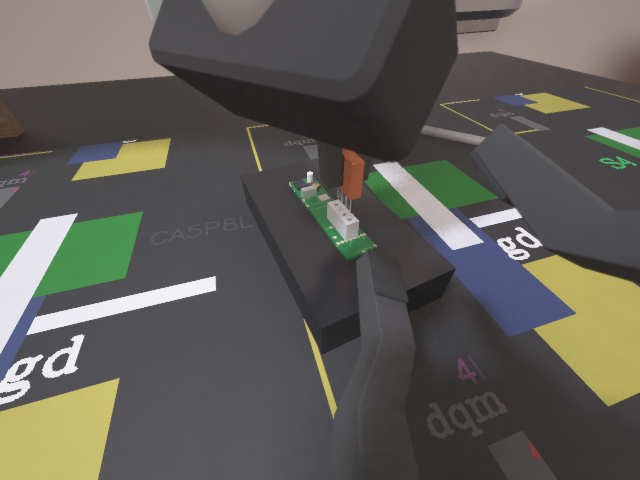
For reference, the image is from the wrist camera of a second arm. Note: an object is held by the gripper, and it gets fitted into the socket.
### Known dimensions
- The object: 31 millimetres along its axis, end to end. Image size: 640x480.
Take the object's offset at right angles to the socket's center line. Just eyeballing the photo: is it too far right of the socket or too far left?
It's too far right.
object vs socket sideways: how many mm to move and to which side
1 mm, left
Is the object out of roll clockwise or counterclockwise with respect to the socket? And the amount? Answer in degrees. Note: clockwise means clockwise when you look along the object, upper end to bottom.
clockwise, 3 degrees
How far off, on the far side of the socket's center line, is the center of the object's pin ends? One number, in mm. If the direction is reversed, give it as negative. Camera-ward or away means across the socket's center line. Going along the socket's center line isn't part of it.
0
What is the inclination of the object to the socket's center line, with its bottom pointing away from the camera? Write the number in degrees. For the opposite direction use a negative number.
2
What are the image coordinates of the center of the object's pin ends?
x=344, y=204
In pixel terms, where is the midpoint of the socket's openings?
x=342, y=211
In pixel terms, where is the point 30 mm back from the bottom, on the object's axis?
x=347, y=153
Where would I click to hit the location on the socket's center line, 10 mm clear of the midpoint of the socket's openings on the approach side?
x=343, y=196
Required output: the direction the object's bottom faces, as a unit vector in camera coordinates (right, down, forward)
[0.02, 0.71, 0.70]
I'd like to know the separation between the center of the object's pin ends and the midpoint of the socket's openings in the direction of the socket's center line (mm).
5 mm
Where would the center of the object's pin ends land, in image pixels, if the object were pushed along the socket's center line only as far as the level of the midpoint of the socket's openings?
x=344, y=211
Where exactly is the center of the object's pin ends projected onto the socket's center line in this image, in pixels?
x=343, y=204
